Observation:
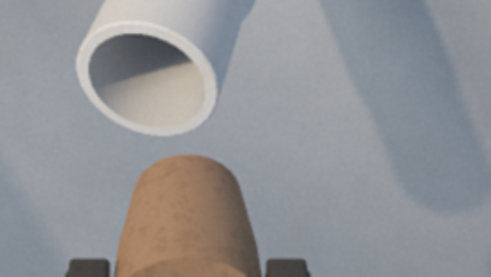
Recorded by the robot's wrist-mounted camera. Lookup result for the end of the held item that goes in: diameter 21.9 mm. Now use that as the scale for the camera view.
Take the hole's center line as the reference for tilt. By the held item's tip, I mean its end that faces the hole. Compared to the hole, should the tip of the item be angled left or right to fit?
Right.

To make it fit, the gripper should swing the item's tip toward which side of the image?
Right

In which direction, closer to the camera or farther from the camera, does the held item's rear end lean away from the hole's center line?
Closer

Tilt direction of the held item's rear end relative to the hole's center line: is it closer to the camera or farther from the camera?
Closer

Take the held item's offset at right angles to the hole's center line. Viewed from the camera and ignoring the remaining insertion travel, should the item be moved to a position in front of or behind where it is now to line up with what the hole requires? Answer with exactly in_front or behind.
in_front

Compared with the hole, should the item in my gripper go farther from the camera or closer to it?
It should go closer to the camera.

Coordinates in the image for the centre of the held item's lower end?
(187,197)

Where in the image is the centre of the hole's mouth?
(146,81)

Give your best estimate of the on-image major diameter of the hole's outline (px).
122

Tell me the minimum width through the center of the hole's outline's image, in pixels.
87

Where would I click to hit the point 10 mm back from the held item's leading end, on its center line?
(187,243)

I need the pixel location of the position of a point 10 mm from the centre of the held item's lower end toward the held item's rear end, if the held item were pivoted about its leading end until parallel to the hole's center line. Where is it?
(172,247)

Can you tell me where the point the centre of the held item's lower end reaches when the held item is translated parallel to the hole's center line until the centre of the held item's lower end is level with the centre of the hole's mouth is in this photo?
(212,117)
